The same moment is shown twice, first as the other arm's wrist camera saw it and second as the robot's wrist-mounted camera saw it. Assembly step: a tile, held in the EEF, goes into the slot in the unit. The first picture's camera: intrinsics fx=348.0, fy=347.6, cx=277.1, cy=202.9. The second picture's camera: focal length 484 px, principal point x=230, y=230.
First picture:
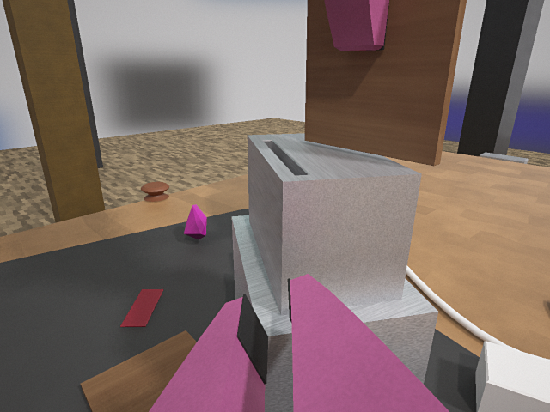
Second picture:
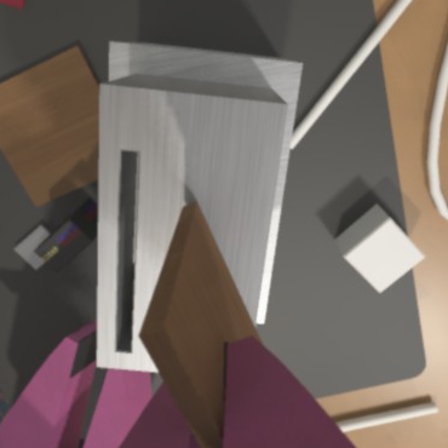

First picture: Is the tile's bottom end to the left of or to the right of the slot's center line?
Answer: right
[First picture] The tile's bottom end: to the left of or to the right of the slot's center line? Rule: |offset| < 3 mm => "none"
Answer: right
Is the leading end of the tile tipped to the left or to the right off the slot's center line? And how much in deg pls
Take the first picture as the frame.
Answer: right, 1°
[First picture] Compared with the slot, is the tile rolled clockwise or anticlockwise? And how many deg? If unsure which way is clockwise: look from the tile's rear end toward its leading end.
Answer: anticlockwise, 29°
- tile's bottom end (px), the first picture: x=362, y=150
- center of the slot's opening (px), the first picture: x=281, y=154
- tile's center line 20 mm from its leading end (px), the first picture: x=366, y=98
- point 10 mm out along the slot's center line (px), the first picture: x=281, y=128
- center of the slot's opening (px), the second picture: x=126, y=259
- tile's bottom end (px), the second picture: x=234, y=297
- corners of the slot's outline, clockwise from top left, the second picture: x=120, y=150, x=138, y=152, x=131, y=352, x=115, y=351
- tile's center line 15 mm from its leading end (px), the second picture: x=233, y=326
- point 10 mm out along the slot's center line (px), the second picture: x=118, y=275
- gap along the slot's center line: 1.8 mm
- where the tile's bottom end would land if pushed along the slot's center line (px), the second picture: x=234, y=294
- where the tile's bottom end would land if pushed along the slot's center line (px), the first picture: x=361, y=155
